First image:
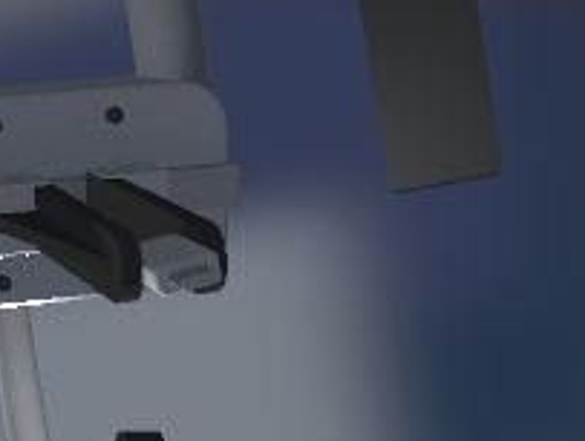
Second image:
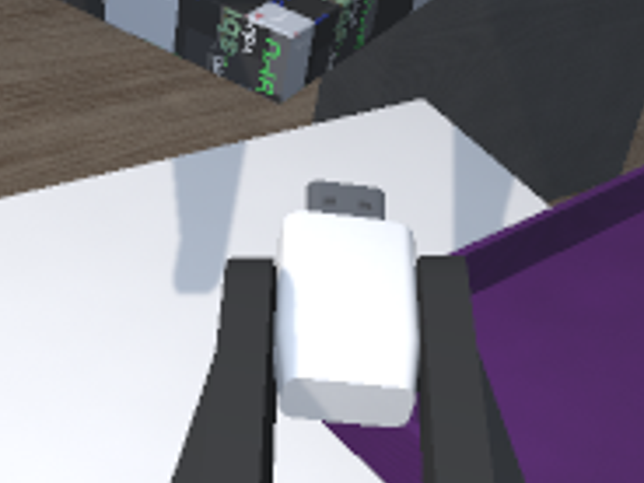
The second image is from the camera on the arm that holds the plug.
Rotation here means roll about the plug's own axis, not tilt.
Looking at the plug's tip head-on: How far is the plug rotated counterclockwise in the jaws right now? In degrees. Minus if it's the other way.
+10
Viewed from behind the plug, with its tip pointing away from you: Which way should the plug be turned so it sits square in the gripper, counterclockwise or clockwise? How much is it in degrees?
counterclockwise, 10°
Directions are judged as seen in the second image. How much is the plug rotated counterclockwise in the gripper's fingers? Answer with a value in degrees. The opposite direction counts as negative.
-10
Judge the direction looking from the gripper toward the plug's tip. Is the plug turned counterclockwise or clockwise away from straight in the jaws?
clockwise
